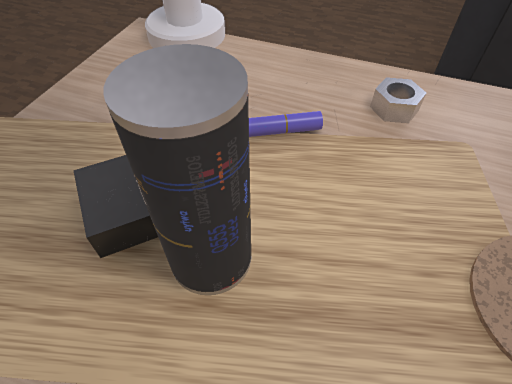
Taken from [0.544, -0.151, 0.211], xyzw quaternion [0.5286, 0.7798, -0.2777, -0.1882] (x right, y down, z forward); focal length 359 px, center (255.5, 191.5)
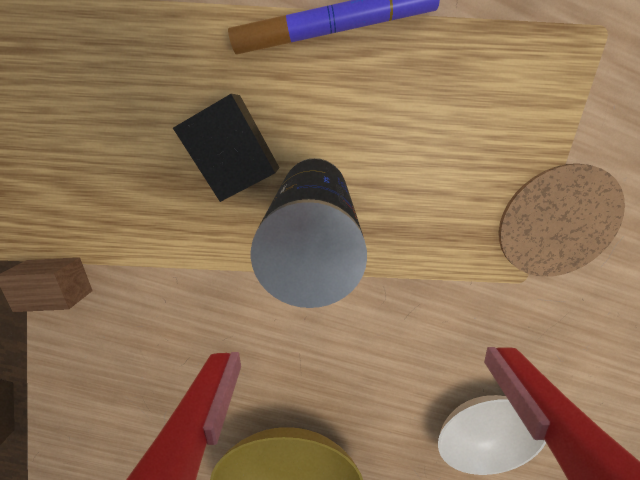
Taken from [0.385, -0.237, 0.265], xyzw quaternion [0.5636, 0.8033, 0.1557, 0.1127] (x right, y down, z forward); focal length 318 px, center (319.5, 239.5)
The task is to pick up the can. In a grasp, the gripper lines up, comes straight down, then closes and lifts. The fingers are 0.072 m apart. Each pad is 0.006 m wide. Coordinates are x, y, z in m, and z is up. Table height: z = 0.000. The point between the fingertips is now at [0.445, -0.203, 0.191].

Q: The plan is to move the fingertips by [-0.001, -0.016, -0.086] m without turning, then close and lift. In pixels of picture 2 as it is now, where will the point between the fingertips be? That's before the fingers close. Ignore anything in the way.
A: [316, 232]

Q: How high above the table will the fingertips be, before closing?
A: 0.105 m

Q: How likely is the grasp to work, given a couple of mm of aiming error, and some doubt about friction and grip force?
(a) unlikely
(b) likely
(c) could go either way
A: b

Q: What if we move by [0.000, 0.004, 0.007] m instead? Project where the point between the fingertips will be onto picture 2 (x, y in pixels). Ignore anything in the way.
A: [378, 377]

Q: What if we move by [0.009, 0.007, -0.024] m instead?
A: [363, 334]

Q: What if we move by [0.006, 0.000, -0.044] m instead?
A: [345, 293]

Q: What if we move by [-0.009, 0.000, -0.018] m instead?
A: [365, 298]

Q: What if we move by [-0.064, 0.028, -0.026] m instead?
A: [515, 168]

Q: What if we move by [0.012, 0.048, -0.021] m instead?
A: [458, 373]

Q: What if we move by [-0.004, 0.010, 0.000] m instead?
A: [398, 356]

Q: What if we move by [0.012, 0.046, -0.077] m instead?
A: [413, 295]
